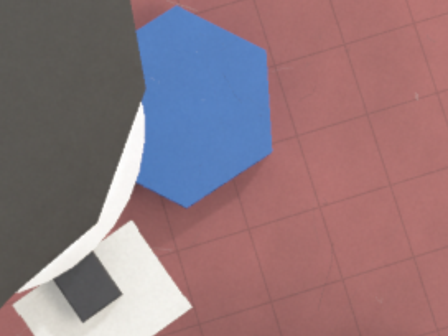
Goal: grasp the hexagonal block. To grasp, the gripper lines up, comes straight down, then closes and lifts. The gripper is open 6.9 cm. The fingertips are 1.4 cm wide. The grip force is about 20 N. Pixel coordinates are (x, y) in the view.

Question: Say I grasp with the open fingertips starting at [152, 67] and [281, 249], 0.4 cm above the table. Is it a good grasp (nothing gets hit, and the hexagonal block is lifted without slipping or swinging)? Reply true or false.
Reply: false
